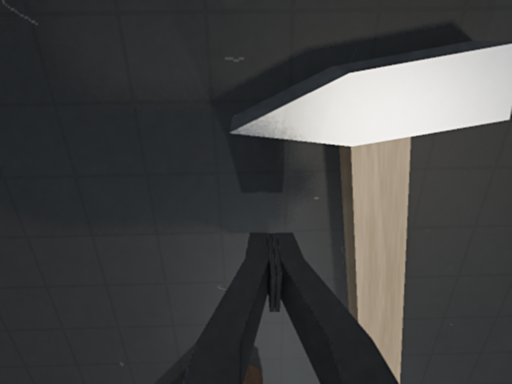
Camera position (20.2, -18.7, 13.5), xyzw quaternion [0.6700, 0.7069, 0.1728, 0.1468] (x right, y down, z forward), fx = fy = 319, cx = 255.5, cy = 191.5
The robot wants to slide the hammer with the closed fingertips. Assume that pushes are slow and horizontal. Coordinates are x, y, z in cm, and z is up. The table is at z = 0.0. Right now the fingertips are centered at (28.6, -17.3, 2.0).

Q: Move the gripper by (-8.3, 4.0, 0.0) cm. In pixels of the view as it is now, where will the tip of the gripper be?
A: (411, 47)

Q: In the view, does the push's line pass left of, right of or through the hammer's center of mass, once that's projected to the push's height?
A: Left of it

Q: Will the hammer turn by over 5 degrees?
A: Yes.
